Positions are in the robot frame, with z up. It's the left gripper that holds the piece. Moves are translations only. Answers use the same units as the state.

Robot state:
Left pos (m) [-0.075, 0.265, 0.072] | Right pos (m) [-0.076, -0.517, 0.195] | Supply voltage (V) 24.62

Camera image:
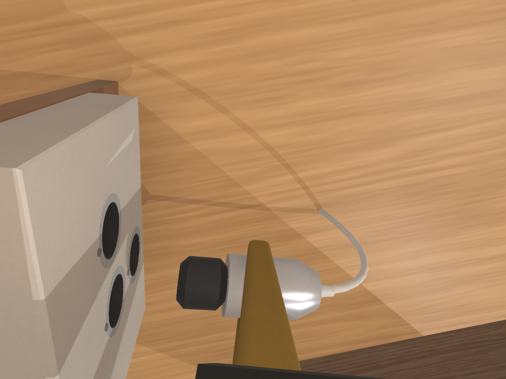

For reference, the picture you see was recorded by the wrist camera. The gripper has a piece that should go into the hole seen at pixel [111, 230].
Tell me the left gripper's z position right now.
0.072
